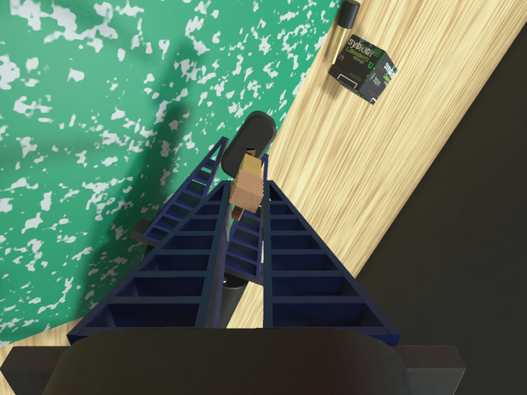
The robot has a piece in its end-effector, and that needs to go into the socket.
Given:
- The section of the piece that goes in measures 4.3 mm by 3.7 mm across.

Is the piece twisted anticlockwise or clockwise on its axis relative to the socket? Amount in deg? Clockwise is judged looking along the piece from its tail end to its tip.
Can't tell exactly from this view: probably between 3° anticlockwise and 33° anticlockwise. A closer look or another angle would help.
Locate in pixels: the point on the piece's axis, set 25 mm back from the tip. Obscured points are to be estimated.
[250, 163]
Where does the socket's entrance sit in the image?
[250, 150]
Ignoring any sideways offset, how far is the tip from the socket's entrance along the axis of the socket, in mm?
Hard to tell from nearly end-on: about 5 to 27 mm. A side view would settle it.
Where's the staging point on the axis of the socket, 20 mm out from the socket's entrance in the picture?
[248, 160]
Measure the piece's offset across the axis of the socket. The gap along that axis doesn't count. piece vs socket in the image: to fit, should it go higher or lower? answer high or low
low
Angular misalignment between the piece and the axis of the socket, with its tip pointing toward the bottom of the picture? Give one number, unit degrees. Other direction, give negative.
3
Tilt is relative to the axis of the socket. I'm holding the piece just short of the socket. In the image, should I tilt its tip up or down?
Up
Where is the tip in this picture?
[251, 152]
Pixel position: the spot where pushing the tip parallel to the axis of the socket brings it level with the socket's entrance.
[252, 148]
